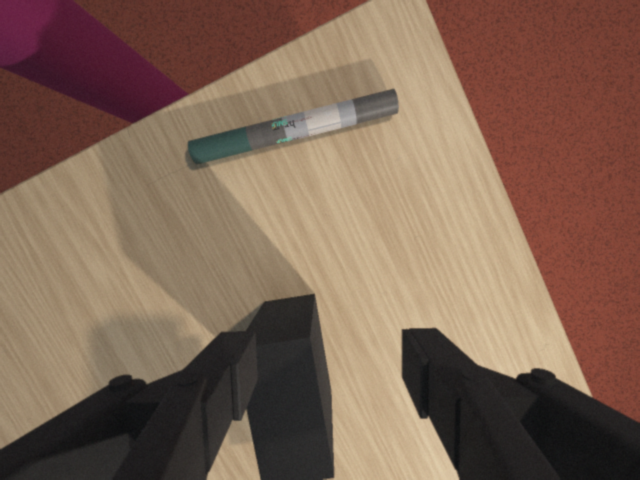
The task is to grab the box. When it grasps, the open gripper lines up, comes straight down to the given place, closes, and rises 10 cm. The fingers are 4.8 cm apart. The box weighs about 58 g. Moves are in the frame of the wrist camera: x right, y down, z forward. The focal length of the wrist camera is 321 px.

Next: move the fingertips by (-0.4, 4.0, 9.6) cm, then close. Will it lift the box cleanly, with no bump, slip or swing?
No

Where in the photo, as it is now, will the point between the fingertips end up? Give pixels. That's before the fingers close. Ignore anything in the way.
(317, 363)

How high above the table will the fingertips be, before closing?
3.8 cm
